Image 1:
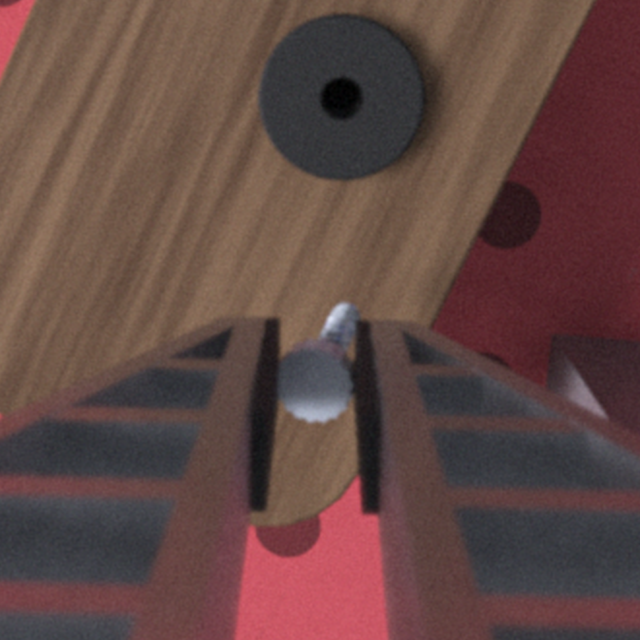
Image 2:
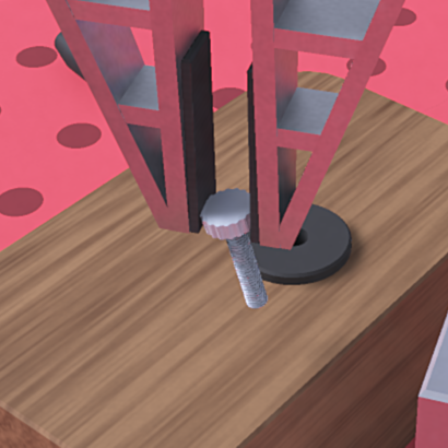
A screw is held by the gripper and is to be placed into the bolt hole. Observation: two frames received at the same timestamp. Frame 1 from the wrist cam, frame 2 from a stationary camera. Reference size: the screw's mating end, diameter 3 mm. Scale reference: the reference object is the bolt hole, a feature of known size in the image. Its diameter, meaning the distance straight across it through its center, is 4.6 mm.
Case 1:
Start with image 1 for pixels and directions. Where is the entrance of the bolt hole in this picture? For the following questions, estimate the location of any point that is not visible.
(341, 98)

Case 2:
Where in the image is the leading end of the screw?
(346, 316)

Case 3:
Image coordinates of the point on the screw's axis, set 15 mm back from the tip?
(319, 373)

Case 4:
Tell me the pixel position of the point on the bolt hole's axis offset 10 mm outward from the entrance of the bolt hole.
(343, 107)

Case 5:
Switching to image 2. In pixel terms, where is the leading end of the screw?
(257, 301)

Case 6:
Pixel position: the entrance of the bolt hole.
(293, 236)

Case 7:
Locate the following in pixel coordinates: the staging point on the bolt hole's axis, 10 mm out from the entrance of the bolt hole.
(293, 184)

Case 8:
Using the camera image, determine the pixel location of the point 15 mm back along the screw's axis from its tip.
(232, 222)

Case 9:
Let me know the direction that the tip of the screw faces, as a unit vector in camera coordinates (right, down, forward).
[0.15, 0.79, 0.59]

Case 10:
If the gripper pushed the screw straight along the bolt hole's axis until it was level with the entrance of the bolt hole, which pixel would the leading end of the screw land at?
(258, 336)

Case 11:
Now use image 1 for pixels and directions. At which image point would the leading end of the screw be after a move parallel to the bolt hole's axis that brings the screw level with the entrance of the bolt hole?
(345, 300)

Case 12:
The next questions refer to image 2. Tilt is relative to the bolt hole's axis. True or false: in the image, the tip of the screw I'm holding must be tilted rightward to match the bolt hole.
False

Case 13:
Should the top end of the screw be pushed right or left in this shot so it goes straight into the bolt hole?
Right.

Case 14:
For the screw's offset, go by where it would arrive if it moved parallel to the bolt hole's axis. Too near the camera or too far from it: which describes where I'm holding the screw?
Too near the camera.

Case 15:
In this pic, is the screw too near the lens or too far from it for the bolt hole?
Too near

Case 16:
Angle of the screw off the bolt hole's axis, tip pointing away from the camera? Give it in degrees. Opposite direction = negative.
3

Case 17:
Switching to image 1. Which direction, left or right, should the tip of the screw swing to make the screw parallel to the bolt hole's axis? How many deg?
left, 11 deg

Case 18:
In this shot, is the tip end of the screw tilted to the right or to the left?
It's tilted to the right.
